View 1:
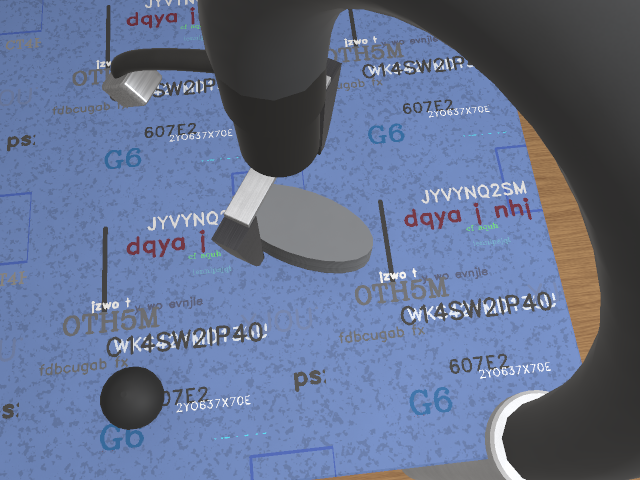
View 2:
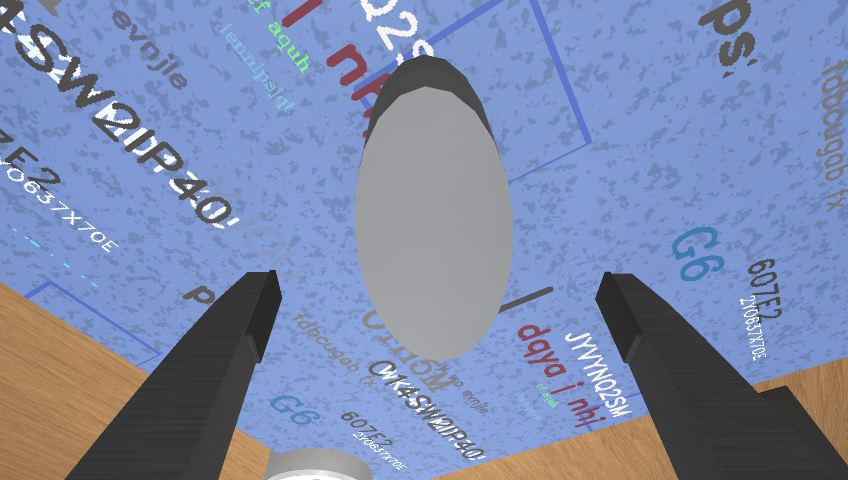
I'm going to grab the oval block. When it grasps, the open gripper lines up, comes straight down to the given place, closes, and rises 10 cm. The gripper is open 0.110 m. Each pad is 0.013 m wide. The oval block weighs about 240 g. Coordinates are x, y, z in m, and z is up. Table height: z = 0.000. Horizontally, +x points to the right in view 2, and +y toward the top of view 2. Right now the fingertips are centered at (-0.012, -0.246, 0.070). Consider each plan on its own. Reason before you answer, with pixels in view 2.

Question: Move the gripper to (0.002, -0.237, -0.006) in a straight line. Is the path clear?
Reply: Path of the gripper's tip: (440, 284) to (462, 158)
Height above the table: 0.070 m to -0.006 m
After 0.071 m, a finger hits the table at (338, 152).
Answer: No.

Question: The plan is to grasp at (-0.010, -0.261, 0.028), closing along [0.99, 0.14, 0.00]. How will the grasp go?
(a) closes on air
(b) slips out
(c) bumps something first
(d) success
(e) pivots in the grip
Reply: Open fingertips: (317, 259) and (567, 229)
Their height above the table: 0.028 m
Way in: clear.
The fingers overlap it by 0.009 m from their tips.
Width at the pads: 0.064 m
Once gripped, the pads press on it head-on.
Weight: about 240 g
Center of mass: (433, 229), 0.002 m horizontally from the middle of where it's gripped
The pads can hold that.
Answer: d
